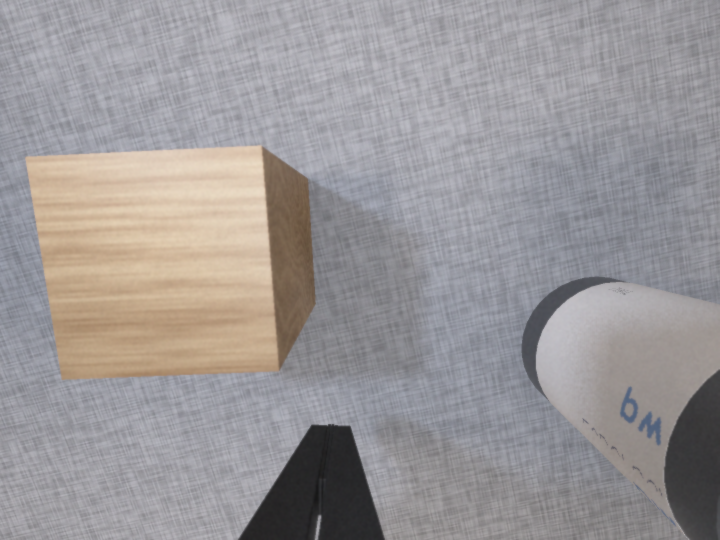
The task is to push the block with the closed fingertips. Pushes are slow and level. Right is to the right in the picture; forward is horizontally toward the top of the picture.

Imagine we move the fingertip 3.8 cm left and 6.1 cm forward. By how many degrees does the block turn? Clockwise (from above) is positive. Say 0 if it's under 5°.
0

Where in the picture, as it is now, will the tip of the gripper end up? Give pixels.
[221, 277]

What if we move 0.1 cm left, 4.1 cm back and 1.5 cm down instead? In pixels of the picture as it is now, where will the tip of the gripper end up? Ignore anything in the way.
[332, 507]

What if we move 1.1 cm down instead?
[333, 422]
